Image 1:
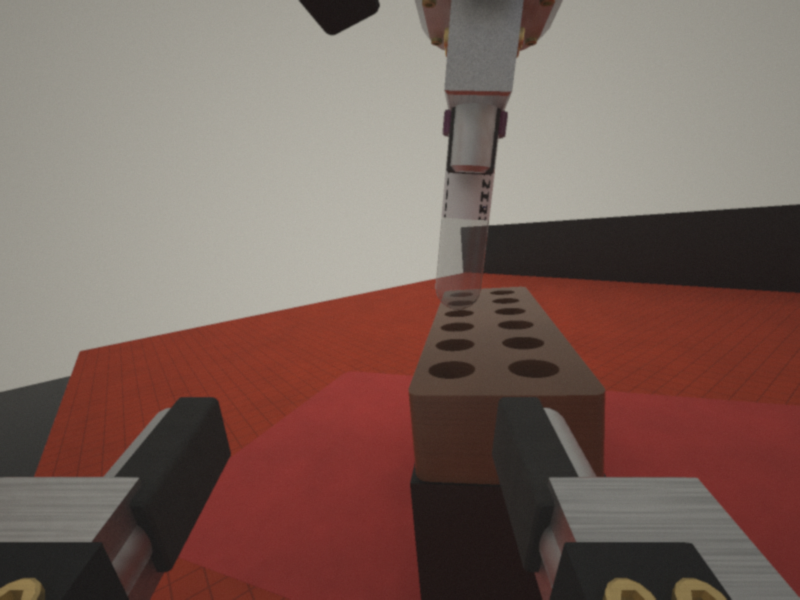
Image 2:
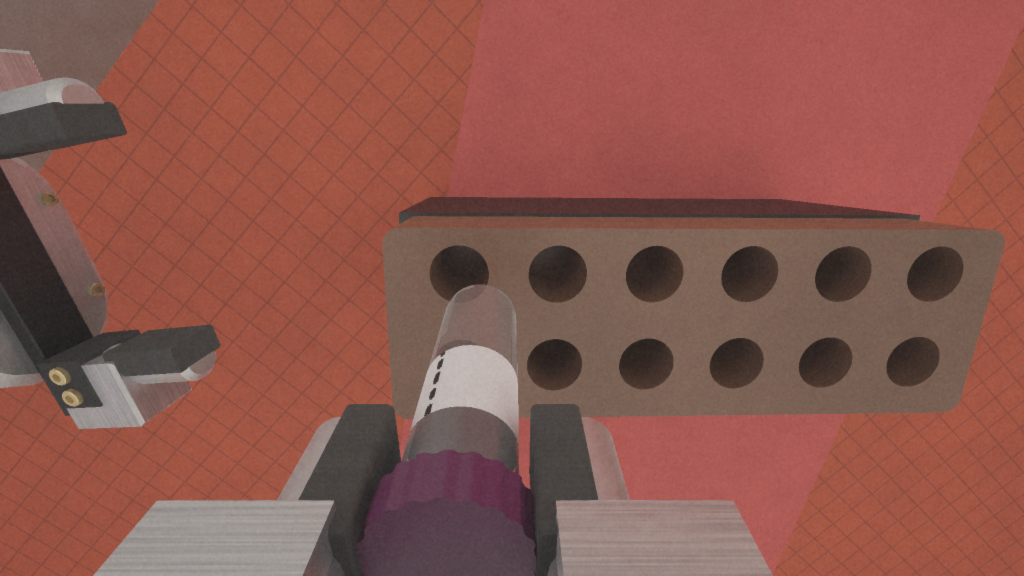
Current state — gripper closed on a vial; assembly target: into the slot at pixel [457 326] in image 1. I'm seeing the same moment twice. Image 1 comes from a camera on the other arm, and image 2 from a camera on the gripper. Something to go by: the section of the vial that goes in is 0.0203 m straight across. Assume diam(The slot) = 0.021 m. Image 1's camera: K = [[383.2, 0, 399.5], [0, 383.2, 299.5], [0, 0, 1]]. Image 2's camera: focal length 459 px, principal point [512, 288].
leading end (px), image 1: [455, 308]
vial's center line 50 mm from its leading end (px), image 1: [467, 195]
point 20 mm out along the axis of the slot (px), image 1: [455, 295]
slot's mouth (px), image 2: [654, 274]
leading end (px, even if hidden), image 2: [482, 304]
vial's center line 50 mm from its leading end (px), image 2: [468, 413]
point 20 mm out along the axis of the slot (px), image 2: [676, 289]
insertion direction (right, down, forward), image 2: [-0.04, -0.26, 0.97]
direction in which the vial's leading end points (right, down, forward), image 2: [0.00, -0.41, 0.91]
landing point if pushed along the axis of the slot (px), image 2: [484, 283]
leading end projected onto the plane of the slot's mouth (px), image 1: [459, 362]

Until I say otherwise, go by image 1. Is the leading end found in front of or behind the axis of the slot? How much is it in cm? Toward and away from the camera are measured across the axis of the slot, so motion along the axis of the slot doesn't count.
in front, 6.15 cm

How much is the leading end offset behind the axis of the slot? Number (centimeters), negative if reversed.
-6.15

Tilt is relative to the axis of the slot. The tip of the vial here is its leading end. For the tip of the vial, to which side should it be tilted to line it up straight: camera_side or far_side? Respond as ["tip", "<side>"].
["tip", "camera_side"]

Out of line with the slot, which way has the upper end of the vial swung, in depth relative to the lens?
Toward the lens

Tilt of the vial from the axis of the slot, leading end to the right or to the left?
left

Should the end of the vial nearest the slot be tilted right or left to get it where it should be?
right

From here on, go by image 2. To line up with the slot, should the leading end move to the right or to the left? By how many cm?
right, 6.14 cm

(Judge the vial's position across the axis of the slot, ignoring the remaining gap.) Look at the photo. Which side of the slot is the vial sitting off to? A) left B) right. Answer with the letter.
A
